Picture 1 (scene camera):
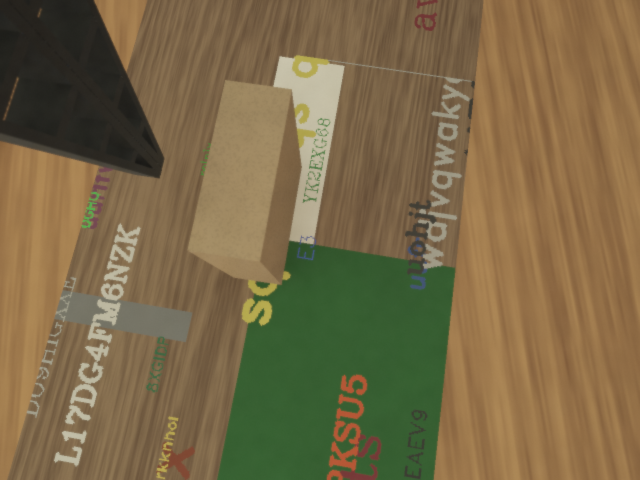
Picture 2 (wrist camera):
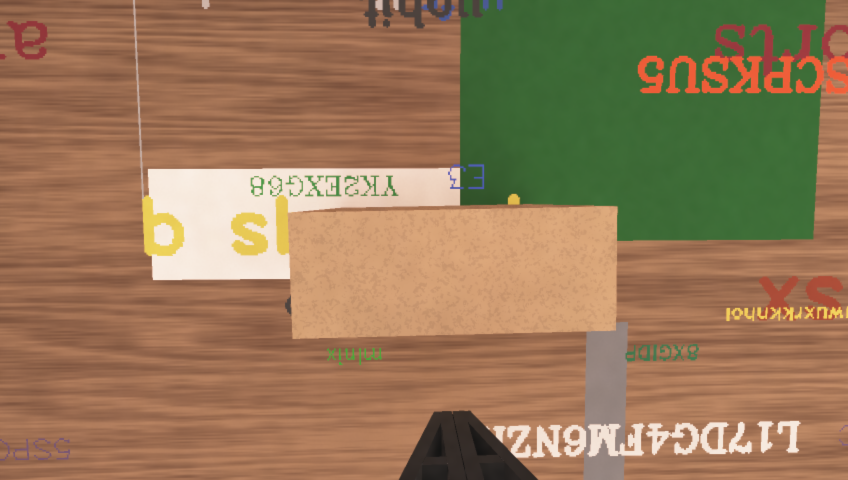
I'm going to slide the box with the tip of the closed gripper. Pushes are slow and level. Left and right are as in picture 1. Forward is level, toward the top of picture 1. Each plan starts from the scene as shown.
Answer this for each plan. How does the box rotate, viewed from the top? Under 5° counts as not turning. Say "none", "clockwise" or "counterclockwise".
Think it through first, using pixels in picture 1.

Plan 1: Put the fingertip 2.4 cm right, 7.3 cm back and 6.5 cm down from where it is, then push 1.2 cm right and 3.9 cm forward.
Center of mass: (257, 199)
Path: (229, 333) to (252, 264)
The line of the push goes through the center of mass.
That leaves almost no lever to turn it.
Answer: none

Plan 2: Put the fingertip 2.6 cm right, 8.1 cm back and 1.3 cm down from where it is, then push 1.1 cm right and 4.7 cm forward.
Center of mass: (257, 199)
Path: (205, 352) to (234, 246)
Looking along the push, its line passes 0.2 cm left of the center of mass.
That leaves almost no lever to turn it.
Answer: none
